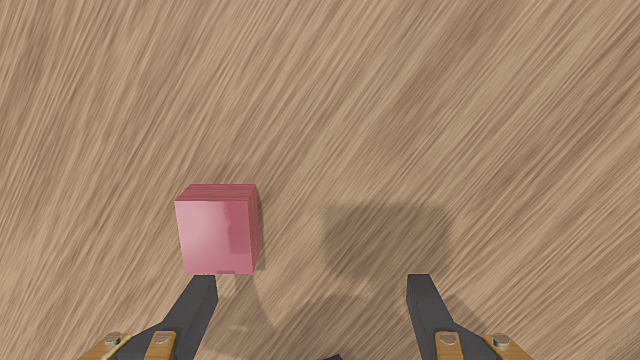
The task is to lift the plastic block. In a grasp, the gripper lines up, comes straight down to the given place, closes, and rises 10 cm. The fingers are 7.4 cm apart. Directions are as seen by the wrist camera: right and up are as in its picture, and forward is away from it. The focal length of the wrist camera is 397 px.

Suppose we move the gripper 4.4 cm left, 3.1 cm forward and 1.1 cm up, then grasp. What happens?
It's held firmly, and lifts cleanly.

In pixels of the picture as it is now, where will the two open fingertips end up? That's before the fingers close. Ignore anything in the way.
(141, 247) and (297, 247)

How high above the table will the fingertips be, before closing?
0.9 cm

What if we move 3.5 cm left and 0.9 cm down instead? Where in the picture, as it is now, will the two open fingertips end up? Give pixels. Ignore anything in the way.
(127, 311) and (315, 311)

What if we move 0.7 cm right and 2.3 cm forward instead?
(245, 274) and (410, 274)

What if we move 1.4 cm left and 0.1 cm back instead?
(180, 289) and (370, 288)

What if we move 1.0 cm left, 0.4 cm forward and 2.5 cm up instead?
(195, 223) and (379, 221)
